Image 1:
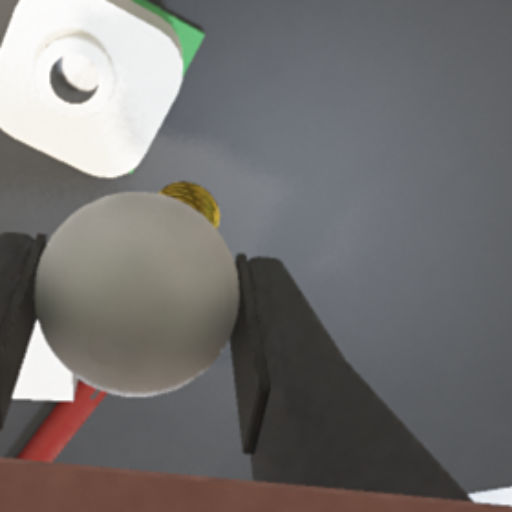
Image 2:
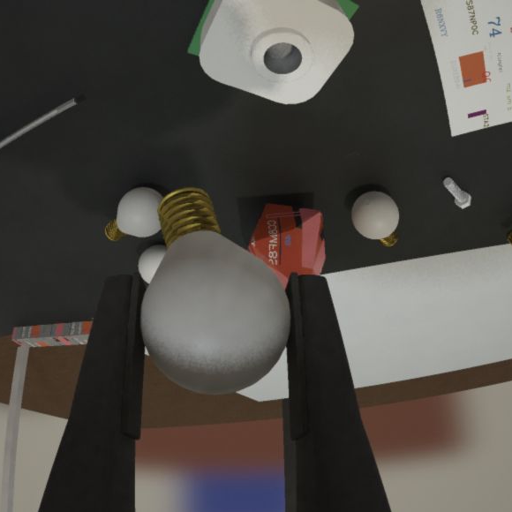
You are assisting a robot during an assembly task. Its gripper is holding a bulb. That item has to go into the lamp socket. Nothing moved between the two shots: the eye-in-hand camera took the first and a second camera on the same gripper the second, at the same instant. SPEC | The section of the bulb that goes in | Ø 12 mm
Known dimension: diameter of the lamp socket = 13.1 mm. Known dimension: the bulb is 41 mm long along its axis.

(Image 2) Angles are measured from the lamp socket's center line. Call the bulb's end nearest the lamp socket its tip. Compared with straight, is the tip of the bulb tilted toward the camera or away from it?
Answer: The tip is tilted 2° toward the camera.
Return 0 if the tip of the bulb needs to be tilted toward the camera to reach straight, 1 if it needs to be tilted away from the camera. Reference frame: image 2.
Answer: 1
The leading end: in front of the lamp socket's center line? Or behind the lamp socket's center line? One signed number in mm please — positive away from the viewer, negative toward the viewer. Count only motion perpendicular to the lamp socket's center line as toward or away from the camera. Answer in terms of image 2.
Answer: -4.4
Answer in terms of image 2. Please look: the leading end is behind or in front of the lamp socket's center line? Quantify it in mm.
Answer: In front, 4.4 mm
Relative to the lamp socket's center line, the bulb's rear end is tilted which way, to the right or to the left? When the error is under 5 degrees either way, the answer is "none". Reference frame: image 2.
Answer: Right
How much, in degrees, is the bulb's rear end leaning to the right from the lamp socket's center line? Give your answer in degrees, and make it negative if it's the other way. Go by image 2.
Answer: 15
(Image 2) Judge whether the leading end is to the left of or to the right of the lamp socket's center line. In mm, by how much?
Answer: Left, 28.5 mm
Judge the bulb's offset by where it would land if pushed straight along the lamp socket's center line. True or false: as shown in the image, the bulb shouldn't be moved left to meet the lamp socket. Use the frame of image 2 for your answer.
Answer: True
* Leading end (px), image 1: (186,212)
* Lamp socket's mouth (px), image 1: (74,79)
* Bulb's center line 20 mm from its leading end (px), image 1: (153,266)
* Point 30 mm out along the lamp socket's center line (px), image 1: (55,115)
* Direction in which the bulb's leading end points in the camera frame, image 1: [0.29, -0.48, 0.83]
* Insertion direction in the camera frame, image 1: [0.04, -0.52, 0.85]
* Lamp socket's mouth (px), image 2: (282,58)
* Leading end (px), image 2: (183,204)
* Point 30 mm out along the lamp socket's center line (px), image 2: (294,108)
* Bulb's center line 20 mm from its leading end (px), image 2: (205,283)
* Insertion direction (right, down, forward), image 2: [0.00, -0.92, 0.40]
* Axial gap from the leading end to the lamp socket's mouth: 68.3 mm
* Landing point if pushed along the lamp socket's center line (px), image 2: (196,53)
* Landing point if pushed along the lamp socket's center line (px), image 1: (183,97)
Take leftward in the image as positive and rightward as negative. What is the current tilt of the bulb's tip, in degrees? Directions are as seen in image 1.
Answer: -15°
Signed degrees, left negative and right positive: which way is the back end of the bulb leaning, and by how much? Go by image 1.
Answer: -15°
